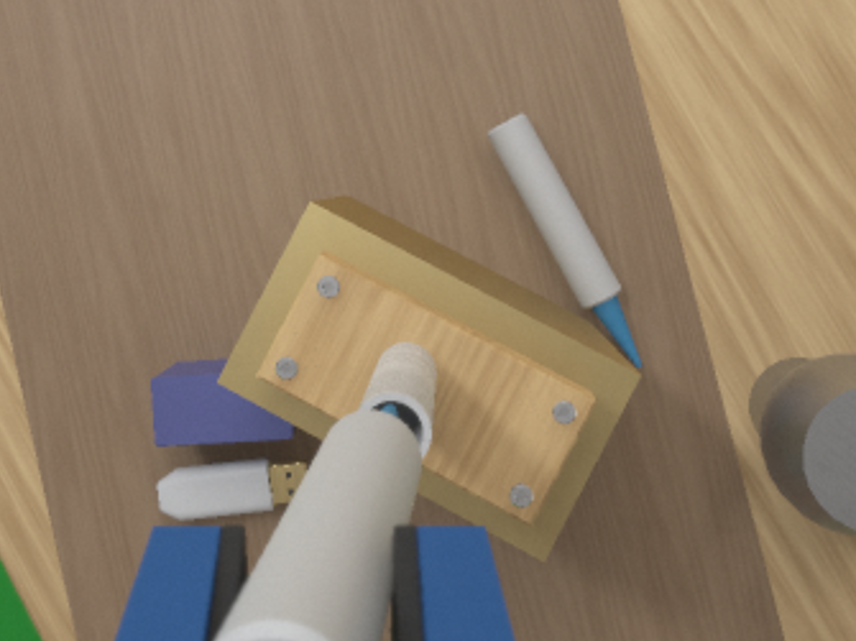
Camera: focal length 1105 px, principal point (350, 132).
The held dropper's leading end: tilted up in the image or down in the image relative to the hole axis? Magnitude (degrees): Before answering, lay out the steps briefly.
Leading end at (390, 409)
50 mm back along its center line: (343, 532)
If it were straight, that would be at (366, 501)
The difference has a component of 32.1 px down in the image
At about 8.91 px/mm, that's 32.1 / 8.91 = 3.6 mm
Its back end leans asin(3.6 / 50) = 4° that way, so its leading end points up in the image
So: up, 4°

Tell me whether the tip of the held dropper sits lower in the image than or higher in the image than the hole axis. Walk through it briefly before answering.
Leading end at (390, 409), hole at (392, 432)
Gap along the axis ≈ 16.2 mm
Pushed straight in, it lands at (396, 390)
Its miss has a component of 42.3 px up in the image
Scale that way ≈ 5.83 px/mm
Offset = 42.3 / 5.83 = 7.3 mm
So: higher
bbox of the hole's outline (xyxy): [360, 401, 423, 464]
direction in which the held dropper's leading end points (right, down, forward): [0.14, -0.03, 0.99]
